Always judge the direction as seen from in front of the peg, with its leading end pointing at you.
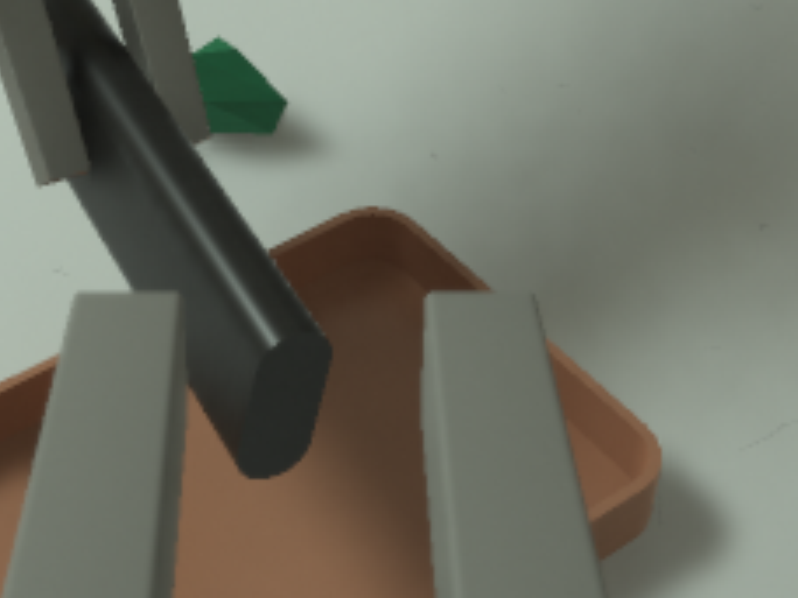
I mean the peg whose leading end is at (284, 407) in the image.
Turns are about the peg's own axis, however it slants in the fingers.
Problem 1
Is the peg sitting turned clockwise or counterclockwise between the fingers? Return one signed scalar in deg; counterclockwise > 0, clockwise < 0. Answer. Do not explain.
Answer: -10
